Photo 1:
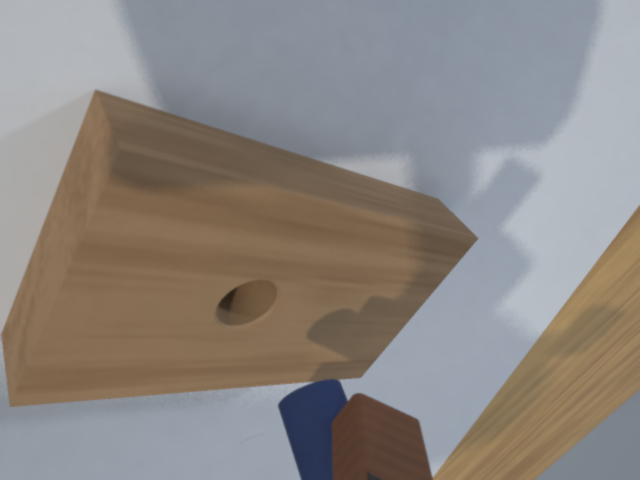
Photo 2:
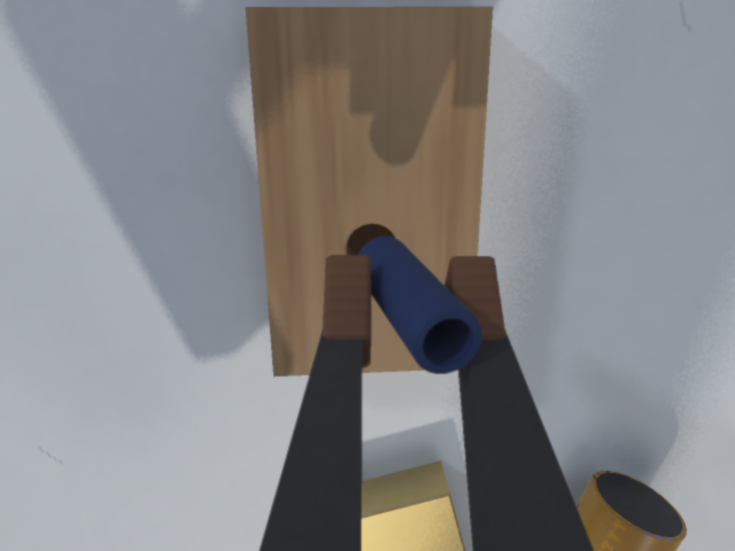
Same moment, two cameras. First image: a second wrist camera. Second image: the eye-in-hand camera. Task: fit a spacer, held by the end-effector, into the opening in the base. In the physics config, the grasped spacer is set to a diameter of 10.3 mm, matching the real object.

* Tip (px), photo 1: (309, 395)
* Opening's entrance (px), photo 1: (248, 305)
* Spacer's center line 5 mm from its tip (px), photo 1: (320, 426)
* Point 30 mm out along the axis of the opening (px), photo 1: (332, 464)
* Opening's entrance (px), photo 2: (372, 248)
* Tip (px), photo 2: (383, 262)
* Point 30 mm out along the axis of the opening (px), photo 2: (385, 304)
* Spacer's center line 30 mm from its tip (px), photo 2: (443, 336)
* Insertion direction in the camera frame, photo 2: [-0.07, -0.36, 0.93]
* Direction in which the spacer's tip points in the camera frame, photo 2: [-0.26, -0.37, 0.89]
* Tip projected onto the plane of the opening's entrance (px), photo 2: (375, 233)
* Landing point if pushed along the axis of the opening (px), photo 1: (262, 308)

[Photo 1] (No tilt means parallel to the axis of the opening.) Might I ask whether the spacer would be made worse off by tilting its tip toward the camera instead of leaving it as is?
Yes

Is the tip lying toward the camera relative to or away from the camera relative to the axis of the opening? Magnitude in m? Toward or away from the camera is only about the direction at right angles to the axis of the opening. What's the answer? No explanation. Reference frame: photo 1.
Away, 0.0029 m

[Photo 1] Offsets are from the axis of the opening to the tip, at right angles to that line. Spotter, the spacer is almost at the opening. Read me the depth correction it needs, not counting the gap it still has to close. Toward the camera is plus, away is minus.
+2.9 mm

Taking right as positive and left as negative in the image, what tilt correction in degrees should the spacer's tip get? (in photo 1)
-9°

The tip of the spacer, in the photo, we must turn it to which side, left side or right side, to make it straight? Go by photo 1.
left

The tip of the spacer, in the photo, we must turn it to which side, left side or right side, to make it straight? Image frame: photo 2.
right

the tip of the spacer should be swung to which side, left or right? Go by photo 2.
right
